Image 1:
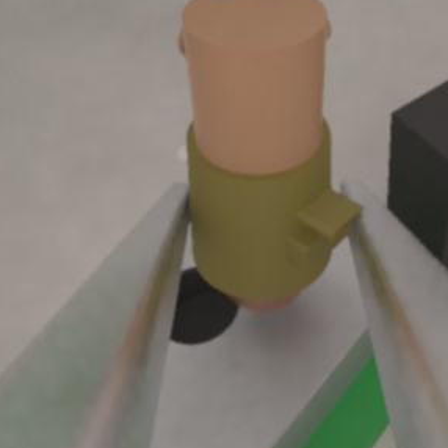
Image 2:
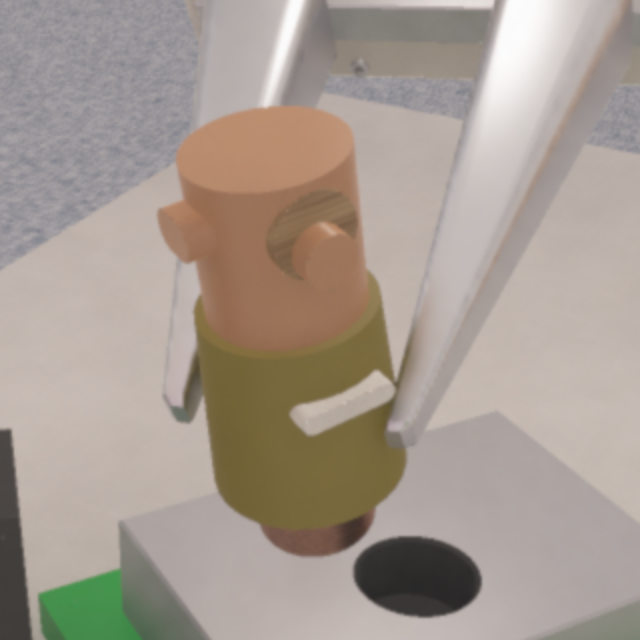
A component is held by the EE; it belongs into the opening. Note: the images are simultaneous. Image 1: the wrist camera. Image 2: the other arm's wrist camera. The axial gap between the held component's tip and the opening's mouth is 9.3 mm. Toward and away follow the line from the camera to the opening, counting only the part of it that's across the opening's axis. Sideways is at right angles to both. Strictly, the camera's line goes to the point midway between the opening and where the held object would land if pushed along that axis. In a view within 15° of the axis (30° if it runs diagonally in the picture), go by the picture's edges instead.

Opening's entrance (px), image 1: [196, 303]
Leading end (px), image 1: [264, 280]
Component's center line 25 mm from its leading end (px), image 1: [261, 219]
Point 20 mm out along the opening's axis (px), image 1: [181, 269]
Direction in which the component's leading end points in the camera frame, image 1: [-0.03, 0.74, 0.67]
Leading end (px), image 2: [317, 517]
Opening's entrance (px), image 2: [417, 575]
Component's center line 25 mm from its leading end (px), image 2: [304, 423]
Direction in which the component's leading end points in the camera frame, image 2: [0.11, 0.76, 0.64]
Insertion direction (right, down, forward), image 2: [-0.03, 0.84, 0.55]
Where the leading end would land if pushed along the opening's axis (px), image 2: [316, 553]
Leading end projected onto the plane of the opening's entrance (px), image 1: [267, 295]
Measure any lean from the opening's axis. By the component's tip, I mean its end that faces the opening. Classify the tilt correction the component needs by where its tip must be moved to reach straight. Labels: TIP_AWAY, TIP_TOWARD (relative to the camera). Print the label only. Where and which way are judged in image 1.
TIP_AWAY
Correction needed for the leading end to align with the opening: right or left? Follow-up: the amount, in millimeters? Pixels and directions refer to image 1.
20.8 mm left
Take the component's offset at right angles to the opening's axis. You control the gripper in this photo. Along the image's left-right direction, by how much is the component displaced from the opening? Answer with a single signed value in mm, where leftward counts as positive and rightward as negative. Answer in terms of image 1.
-20.8 mm
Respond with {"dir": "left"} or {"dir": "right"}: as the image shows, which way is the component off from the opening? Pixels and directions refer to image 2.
{"dir": "left"}
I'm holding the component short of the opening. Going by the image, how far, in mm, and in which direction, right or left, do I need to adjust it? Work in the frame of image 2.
21.1 mm, right
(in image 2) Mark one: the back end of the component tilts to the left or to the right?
left
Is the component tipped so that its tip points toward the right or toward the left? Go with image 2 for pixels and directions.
Its tip points toward the right.
